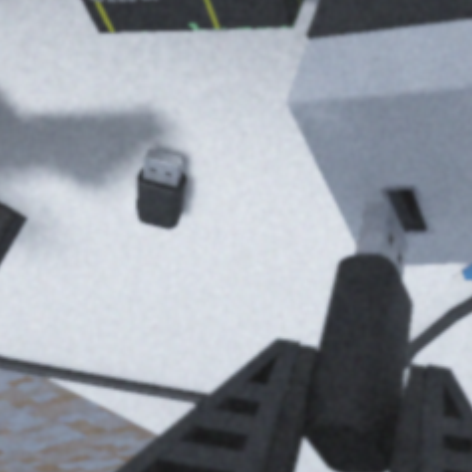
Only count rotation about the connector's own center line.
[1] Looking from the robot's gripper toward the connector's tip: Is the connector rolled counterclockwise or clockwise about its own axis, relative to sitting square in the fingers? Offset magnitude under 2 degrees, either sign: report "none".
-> counterclockwise

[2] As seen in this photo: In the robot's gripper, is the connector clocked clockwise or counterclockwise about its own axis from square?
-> counterclockwise

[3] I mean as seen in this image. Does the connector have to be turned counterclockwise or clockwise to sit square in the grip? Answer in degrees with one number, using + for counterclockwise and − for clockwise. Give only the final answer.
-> -23

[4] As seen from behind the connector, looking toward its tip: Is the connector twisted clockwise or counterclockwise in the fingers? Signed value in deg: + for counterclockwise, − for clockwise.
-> 23
